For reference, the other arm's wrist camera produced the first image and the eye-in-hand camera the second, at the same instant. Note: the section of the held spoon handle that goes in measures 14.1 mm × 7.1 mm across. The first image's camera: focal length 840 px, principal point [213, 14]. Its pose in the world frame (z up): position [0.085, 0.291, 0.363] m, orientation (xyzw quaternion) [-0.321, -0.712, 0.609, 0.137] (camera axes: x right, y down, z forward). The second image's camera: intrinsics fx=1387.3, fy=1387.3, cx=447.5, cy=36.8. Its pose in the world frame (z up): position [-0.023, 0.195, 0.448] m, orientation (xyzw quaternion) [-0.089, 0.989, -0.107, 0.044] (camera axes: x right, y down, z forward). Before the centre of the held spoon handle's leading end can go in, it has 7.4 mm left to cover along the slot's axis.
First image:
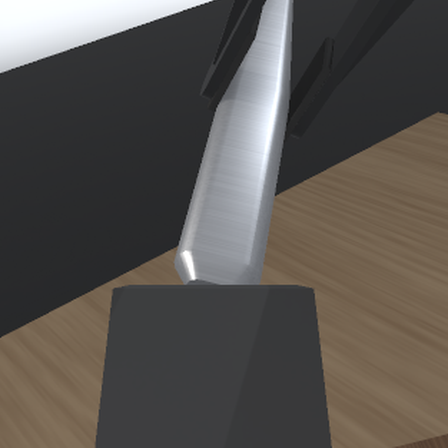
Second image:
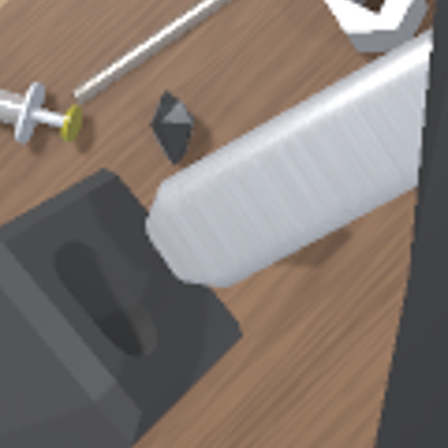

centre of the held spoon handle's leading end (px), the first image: [212, 291]
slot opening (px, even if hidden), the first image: [210, 317]
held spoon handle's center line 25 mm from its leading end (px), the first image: [237, 180]
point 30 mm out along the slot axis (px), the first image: [211, 165]
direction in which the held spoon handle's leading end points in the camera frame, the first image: [-0.18, 0.53, -0.83]
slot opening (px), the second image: [106, 297]
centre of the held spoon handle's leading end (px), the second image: [168, 249]
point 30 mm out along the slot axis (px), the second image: [292, 139]
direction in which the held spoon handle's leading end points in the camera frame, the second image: [-0.84, 0.48, 0.25]
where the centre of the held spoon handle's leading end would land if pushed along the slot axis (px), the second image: [125, 285]
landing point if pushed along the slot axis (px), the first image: [212, 334]

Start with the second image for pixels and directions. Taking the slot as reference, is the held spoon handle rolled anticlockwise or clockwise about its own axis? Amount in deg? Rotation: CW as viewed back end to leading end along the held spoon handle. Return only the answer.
8 degrees anticlockwise

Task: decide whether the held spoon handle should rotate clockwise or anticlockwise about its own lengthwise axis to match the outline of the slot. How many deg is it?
8 degrees clockwise

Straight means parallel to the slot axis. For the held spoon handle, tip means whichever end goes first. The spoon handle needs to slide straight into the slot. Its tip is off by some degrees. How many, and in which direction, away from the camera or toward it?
3 degrees, toward the camera.

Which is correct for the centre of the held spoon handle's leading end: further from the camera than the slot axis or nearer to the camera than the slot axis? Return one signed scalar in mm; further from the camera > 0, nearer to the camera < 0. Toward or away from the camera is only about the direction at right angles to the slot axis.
4.3

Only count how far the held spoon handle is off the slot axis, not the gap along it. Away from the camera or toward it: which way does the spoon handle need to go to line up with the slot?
toward

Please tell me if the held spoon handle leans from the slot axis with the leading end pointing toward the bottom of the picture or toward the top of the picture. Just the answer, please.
up

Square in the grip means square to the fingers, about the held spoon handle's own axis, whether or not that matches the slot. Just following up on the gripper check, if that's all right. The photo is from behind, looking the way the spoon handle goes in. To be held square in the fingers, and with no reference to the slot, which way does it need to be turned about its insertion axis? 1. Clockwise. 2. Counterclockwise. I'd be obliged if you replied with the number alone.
2

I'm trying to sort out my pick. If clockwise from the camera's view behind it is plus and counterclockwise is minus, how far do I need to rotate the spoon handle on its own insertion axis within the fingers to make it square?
-14°

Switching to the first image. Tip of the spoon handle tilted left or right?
Left

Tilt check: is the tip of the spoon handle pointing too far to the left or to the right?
left
